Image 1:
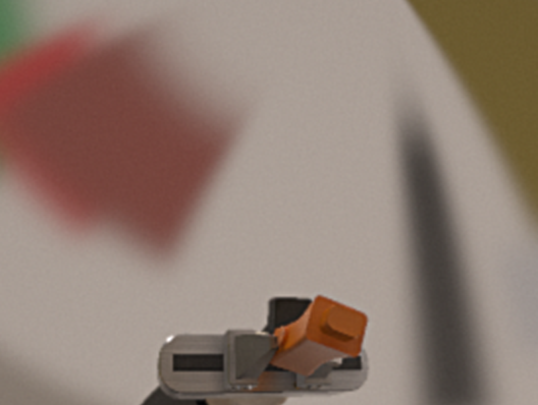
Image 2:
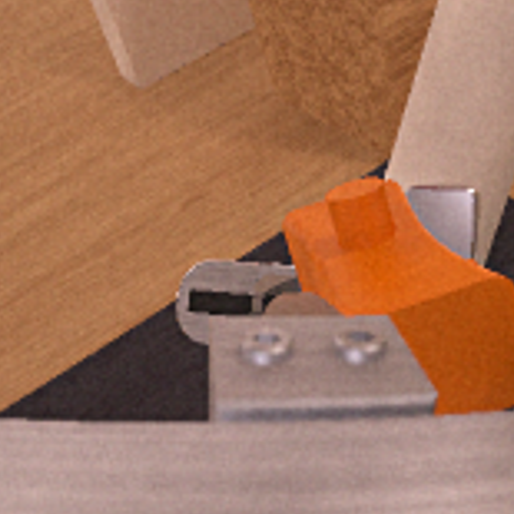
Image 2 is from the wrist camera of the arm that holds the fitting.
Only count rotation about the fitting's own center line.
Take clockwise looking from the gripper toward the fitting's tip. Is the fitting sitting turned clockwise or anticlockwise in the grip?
Anticlockwise

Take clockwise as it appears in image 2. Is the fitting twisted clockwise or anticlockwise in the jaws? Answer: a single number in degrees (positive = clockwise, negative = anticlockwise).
-19

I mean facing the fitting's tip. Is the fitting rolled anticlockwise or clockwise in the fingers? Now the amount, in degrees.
Clockwise, 19°
